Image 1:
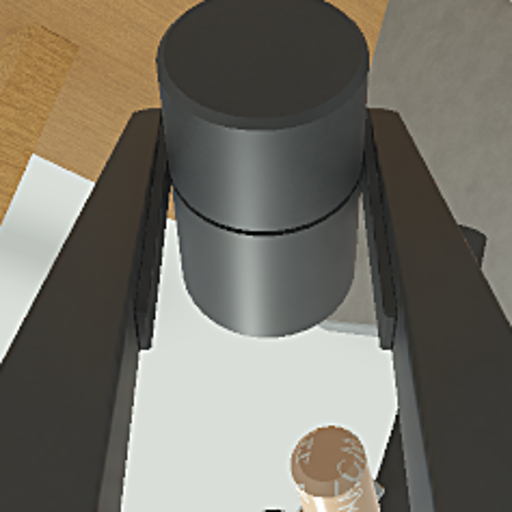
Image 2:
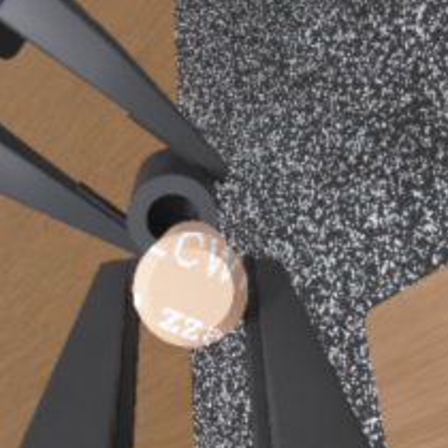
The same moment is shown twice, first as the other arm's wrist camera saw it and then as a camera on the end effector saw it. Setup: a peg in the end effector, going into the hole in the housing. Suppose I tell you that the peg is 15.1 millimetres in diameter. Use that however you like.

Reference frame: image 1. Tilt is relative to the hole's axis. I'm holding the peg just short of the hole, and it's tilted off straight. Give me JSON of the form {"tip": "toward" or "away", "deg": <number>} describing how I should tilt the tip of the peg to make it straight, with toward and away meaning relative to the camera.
{"tip": "toward", "deg": 8.6}
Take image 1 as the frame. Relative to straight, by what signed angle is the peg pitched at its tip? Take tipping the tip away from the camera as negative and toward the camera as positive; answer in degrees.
-8.6°
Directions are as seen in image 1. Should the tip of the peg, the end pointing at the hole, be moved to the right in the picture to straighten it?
Yes
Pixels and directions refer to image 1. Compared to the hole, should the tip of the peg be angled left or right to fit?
Right.
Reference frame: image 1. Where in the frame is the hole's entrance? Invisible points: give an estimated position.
(268, 260)
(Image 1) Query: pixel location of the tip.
(326, 454)
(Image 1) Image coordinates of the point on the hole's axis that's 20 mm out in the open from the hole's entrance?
(270, 332)
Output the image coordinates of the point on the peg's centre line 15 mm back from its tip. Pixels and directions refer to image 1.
(339, 500)
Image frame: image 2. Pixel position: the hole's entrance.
(172, 219)
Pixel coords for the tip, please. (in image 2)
(192, 255)
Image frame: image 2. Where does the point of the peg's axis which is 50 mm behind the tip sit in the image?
(191, 272)
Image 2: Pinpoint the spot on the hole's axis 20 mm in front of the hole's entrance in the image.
(171, 239)
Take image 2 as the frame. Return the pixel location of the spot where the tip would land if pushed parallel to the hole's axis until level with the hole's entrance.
(191, 190)
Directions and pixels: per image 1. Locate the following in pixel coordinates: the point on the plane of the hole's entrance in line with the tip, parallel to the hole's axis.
(334, 264)
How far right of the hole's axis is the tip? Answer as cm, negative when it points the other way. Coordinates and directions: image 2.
0.53
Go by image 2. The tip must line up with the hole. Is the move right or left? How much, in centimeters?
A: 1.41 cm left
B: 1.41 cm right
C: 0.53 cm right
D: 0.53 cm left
D
